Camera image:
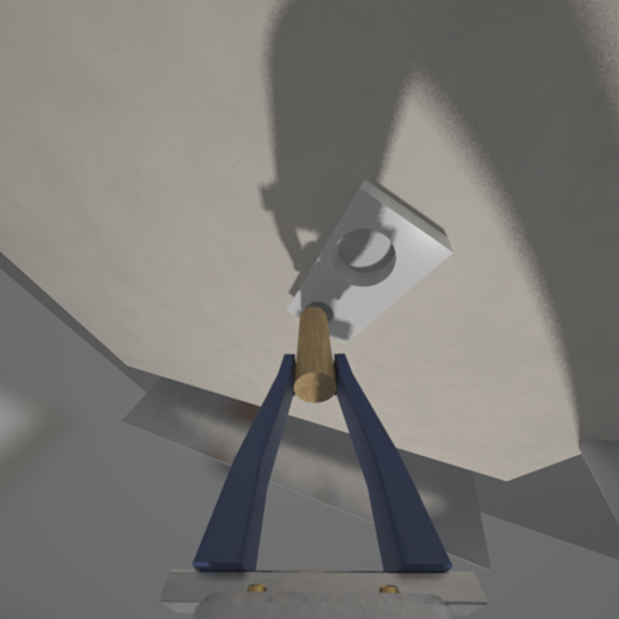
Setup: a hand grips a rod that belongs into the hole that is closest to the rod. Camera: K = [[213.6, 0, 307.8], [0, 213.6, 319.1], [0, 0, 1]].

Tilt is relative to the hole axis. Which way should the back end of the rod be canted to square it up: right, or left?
It should be canted left.
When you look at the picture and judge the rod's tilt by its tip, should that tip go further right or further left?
The tip should go further right.
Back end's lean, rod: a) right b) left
a
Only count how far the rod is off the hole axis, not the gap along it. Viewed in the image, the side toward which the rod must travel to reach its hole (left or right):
Right
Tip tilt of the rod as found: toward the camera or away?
As found, the tip is tilted 19° away from the camera.
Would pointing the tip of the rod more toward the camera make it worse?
No
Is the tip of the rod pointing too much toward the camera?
No
